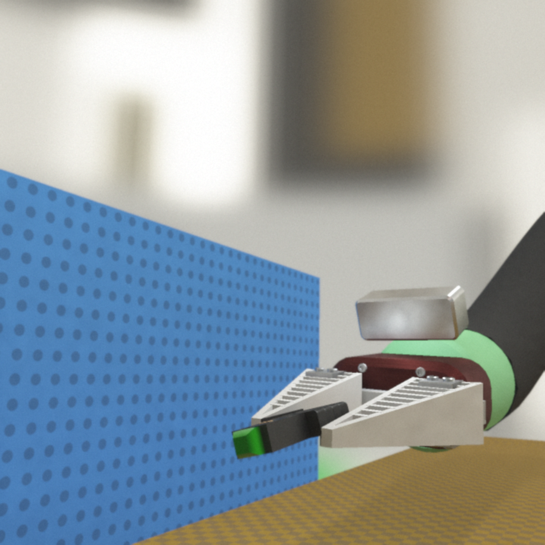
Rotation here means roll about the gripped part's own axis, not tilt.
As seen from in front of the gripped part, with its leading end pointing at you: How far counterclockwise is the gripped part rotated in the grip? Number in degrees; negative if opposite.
17
